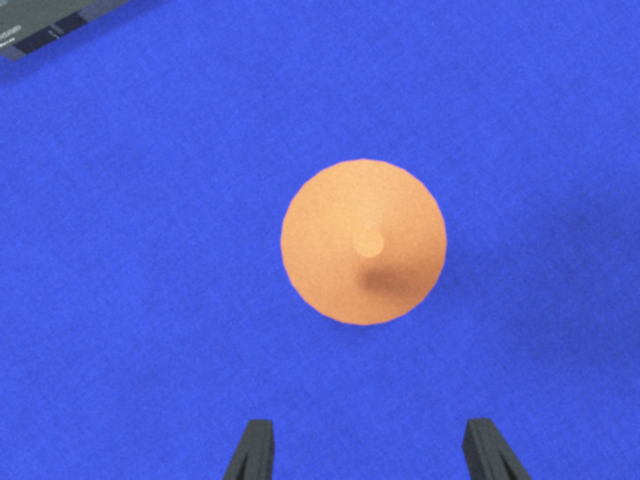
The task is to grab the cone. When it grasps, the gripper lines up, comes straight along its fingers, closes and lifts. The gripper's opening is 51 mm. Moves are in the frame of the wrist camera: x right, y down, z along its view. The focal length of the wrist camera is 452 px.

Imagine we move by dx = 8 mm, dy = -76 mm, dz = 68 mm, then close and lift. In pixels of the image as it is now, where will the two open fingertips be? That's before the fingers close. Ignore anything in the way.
[309, 184] and [431, 182]

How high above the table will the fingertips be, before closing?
23 mm

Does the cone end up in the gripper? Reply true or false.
false
